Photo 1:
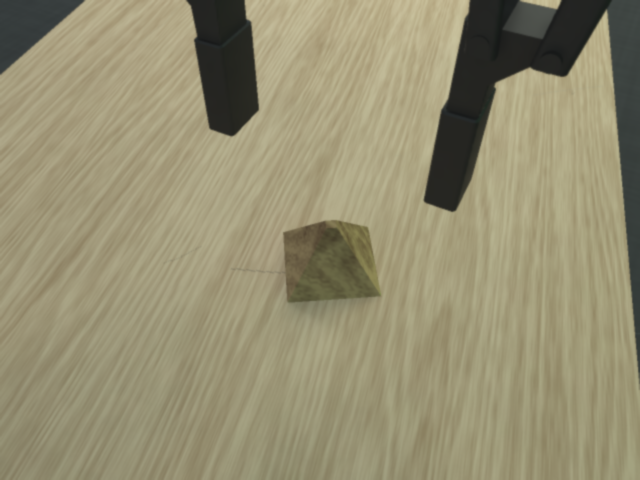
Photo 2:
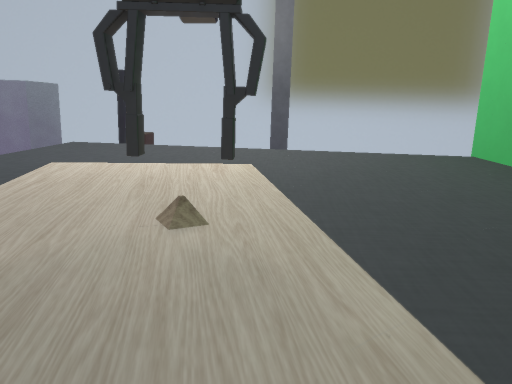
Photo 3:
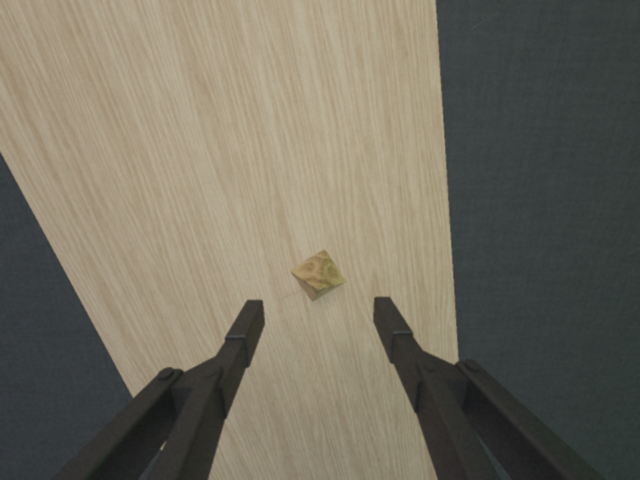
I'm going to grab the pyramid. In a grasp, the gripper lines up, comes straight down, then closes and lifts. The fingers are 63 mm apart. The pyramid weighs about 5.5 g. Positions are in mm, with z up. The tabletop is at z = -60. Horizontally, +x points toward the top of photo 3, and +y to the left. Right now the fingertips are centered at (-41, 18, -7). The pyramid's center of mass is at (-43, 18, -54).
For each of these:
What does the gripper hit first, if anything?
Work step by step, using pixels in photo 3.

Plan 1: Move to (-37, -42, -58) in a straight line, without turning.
Path of the gripper's tip: (318, 310) to (394, 270)
Height above the table: 53 mm to 2 mm
After 49 mm, a finger hits the pyramid at (317, 291).
Answer: The pyramid
